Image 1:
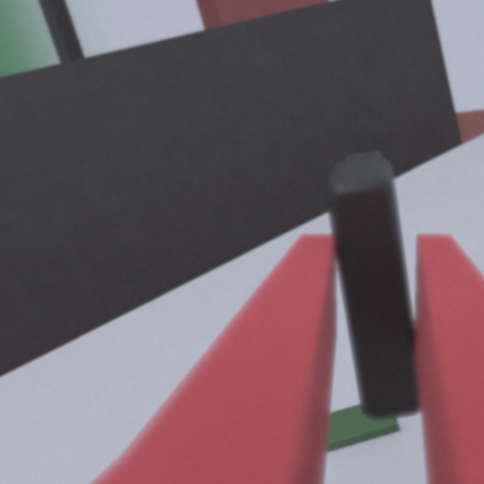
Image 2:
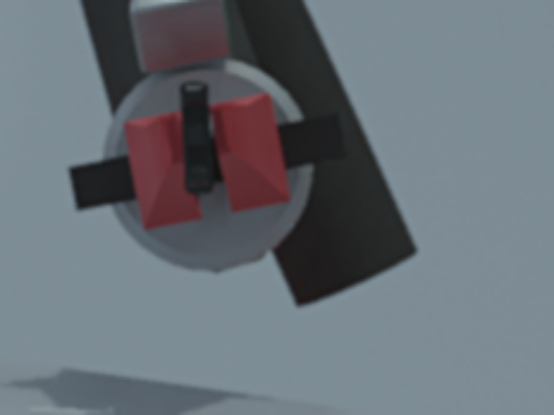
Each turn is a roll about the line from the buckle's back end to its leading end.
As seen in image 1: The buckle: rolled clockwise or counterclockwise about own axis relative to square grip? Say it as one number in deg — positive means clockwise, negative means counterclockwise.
-8

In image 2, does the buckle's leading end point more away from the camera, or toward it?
toward

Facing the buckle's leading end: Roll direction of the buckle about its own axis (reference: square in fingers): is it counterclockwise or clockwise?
clockwise

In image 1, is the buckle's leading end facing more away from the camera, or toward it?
away

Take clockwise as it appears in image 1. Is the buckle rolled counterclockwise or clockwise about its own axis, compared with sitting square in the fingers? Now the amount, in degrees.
8 degrees counterclockwise

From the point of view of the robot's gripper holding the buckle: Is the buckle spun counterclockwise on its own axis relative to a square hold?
yes
